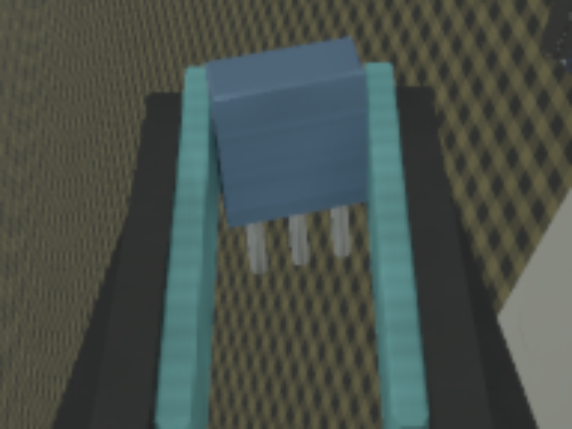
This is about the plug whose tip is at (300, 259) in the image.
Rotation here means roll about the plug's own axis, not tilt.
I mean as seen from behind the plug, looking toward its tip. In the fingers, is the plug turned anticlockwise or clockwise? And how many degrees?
11 deg anticlockwise

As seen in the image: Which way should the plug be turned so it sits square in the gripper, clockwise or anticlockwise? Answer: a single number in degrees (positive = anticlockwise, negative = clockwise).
-11

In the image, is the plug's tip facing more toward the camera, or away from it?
away

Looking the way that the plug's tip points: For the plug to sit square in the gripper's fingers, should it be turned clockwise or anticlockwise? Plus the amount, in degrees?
11 deg clockwise
